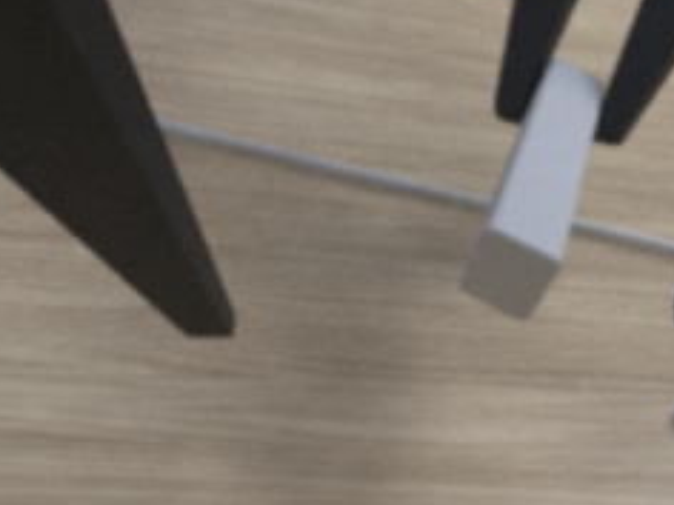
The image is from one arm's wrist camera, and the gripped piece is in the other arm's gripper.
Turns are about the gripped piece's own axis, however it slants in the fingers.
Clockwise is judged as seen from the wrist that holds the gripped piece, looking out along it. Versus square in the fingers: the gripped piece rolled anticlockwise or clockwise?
anticlockwise

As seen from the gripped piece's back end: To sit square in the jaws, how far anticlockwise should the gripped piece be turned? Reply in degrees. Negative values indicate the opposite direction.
-19

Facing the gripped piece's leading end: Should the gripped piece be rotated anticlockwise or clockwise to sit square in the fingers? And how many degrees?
anticlockwise, 19 degrees
